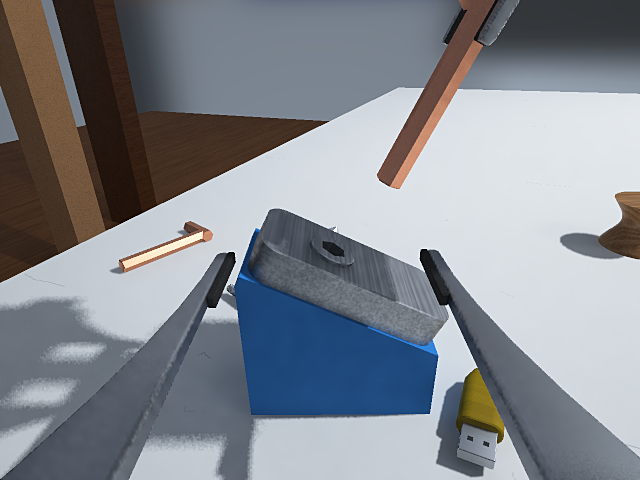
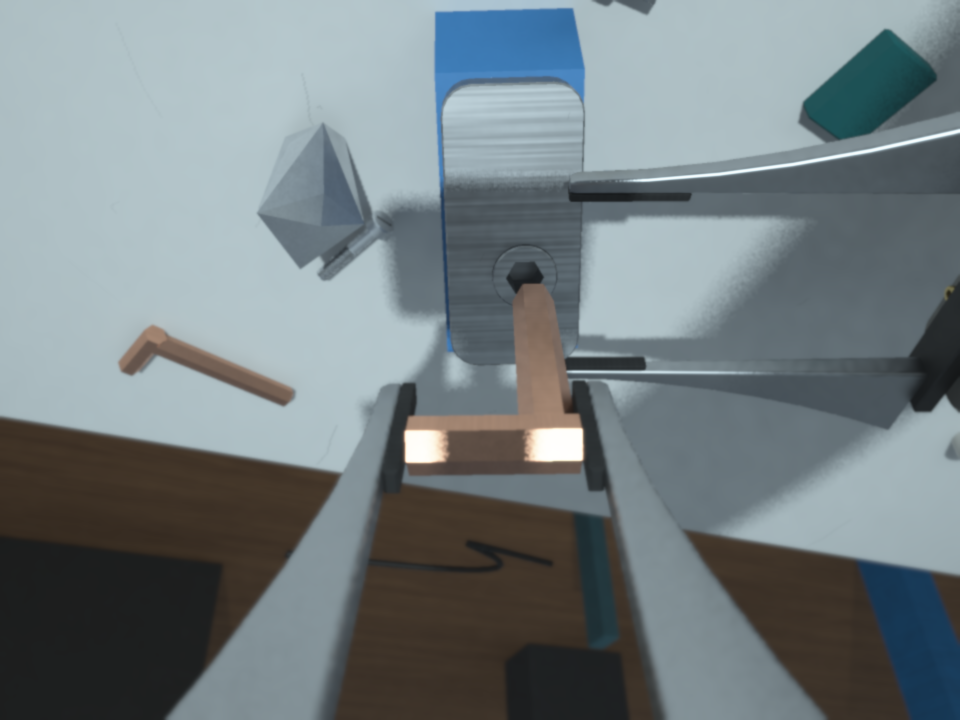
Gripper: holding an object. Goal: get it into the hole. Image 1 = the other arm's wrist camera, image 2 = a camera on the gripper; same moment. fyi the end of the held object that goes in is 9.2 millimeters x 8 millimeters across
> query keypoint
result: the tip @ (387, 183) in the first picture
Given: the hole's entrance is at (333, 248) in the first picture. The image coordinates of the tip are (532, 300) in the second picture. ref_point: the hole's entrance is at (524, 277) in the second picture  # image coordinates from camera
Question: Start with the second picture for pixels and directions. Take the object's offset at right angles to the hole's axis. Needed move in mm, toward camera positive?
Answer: -5.1 mm
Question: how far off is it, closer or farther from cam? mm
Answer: closer, 5.1 mm
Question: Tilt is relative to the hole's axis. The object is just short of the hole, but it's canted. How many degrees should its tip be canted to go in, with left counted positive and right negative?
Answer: +2.0°
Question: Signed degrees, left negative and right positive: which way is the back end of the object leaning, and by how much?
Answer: -2.0°
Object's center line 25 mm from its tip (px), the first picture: (427, 112)
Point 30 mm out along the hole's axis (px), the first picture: (373, 176)
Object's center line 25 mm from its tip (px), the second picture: (538, 345)
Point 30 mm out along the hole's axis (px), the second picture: (534, 321)
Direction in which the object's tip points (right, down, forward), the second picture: [0.02, -0.42, 0.91]
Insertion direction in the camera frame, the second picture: [-0.02, -0.42, 0.91]
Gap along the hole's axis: 29.8 mm
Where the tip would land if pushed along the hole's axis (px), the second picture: (523, 258)
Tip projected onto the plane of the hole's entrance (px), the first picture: (346, 254)
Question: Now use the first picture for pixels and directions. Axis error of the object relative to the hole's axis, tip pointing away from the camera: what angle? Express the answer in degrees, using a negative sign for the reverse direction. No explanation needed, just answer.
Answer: -2.0
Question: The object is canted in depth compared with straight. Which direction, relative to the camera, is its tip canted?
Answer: Toward the camera
